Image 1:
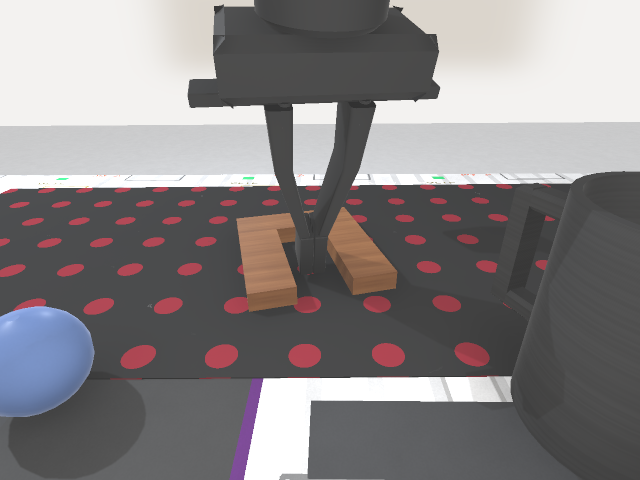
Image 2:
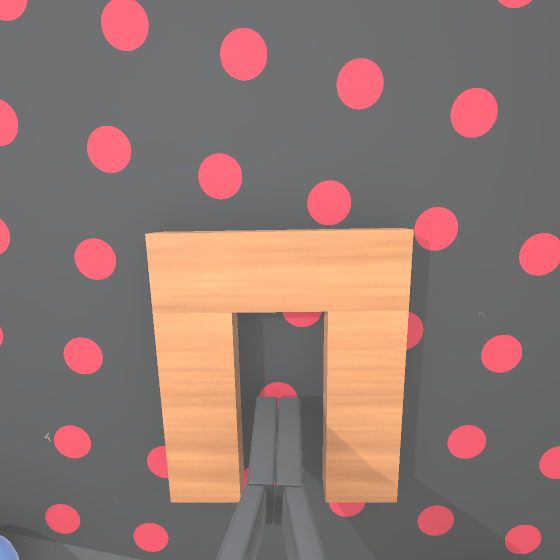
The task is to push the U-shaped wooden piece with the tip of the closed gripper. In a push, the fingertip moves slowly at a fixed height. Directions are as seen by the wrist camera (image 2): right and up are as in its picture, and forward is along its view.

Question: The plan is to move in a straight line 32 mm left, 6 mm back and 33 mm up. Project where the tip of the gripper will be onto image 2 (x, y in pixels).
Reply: [193, 336]

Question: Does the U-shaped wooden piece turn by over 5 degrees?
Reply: Yes
